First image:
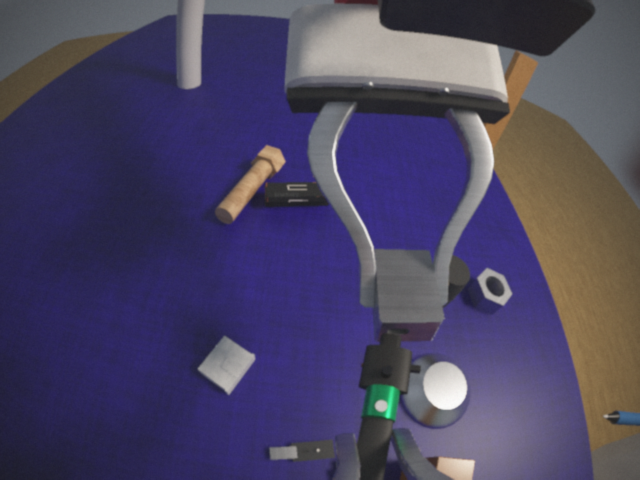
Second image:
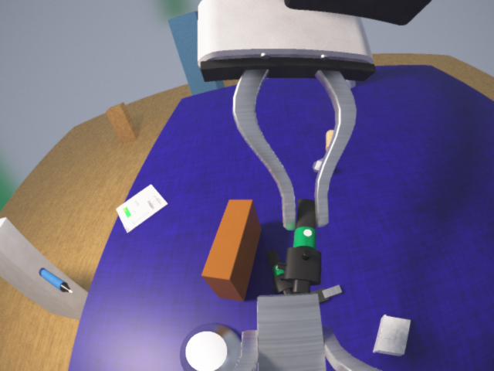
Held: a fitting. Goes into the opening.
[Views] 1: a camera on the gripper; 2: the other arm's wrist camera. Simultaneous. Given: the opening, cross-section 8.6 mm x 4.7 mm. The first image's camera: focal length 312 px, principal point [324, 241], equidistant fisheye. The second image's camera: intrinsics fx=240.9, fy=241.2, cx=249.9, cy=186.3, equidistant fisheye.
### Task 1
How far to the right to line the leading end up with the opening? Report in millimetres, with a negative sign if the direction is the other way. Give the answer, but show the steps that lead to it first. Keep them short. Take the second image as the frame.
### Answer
Leading end at [301, 293], opening at [294, 298]
Gap along the axis ≈ 2.2 mm
Pushed straight in, it lands at [301, 298]
Its miss has a component of 6.7 px to the right
Scale that way ≈ 2.18 px/mm
Offset = 6.7 / 2.18 = 3.1 mm
Final answer: -3.1
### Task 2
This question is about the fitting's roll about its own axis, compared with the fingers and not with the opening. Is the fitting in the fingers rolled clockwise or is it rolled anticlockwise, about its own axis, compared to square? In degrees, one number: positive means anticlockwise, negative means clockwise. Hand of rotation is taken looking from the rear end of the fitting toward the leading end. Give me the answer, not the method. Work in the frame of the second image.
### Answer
3
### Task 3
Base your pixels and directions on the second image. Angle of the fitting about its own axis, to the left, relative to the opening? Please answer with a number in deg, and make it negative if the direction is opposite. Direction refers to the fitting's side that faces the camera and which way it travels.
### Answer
-3
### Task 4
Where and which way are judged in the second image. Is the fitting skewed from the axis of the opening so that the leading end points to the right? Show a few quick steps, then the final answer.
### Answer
Leading end at [301, 293]
50 mm back along its center line: [306, 210]
If it were straight, that would be at [290, 209]
The difference has a component of 15.9 px to the right
At about 1.73 px/mm, that's 15.9 / 1.73 = 9.2 mm
Its rear end leans asin(9.2 / 50) = 11° that way, so its leading end points to the left
Final answer: No
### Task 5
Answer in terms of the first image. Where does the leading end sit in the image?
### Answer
[391, 336]
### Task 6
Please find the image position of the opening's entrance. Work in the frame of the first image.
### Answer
[398, 331]
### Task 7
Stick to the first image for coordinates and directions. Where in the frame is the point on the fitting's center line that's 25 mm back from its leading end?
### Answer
[382, 395]
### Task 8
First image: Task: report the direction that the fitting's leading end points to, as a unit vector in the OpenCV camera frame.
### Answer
[0.24, -0.68, 0.69]
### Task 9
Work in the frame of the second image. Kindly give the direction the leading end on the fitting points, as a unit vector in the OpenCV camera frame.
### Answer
[-0.18, 0.72, -0.67]
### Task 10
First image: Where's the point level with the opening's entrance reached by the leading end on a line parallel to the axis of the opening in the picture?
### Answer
[390, 331]
